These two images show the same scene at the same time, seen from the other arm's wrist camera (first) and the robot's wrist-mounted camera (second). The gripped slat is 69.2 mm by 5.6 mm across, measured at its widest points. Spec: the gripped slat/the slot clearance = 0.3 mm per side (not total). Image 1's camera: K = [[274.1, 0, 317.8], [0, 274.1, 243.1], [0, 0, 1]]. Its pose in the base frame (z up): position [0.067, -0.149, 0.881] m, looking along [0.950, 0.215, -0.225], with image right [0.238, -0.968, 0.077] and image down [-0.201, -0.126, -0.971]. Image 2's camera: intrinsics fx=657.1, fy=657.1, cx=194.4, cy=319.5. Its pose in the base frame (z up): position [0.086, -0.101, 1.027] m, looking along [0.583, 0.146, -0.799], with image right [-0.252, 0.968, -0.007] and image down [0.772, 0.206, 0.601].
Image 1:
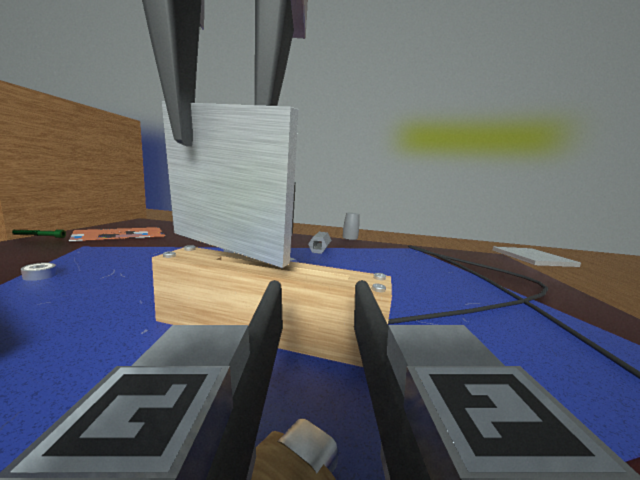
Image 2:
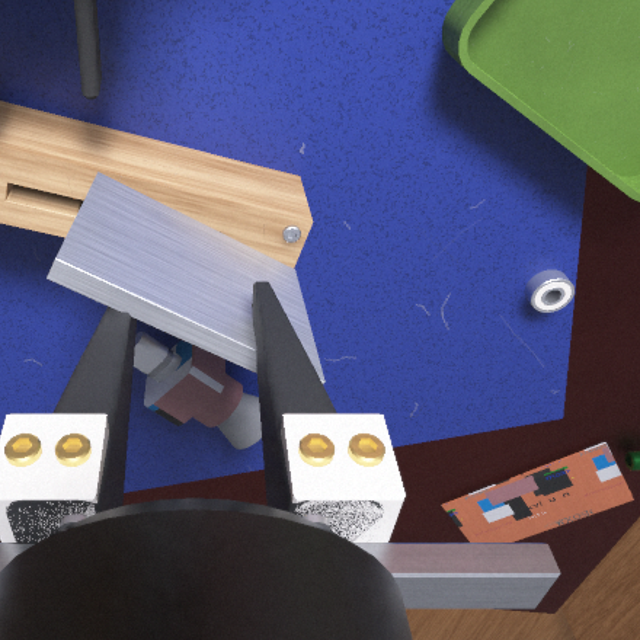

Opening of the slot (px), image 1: (279, 267)
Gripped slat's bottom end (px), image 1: (227, 247)
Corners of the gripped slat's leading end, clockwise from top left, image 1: (174, 233), (183, 230), (289, 263), (282, 268)
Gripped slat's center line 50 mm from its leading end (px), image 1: (224, 139)
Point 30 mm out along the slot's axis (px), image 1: (282, 207)
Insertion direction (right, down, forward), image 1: [-0.08, 0.97, 0.22]
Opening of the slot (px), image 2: (115, 217)
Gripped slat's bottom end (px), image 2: (196, 229)
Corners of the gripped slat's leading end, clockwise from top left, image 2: (98, 171), (295, 269), (286, 283), (90, 187)
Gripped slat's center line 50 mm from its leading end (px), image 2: (192, 305)
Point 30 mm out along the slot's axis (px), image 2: (104, 266)
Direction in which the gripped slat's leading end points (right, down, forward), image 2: [0.02, -0.49, 0.87]
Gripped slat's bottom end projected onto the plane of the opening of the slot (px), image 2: (196, 216)
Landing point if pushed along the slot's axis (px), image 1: (227, 263)

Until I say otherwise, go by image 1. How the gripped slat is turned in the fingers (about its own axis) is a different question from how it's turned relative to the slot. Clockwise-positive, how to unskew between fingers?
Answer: -27°

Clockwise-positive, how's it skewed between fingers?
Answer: +27°

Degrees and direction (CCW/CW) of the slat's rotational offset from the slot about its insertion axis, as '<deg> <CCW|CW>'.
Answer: 13 CW

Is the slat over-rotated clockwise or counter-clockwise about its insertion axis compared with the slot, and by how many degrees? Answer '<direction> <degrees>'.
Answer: clockwise 13

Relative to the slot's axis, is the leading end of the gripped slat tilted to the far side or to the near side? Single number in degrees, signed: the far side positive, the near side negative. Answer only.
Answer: 7

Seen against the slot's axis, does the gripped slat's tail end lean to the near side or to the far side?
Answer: Near side

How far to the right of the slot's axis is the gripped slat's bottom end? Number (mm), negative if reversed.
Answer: -25.8

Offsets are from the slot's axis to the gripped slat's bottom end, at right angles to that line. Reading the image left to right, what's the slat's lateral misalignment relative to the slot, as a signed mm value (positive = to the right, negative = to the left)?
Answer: -25.8 mm
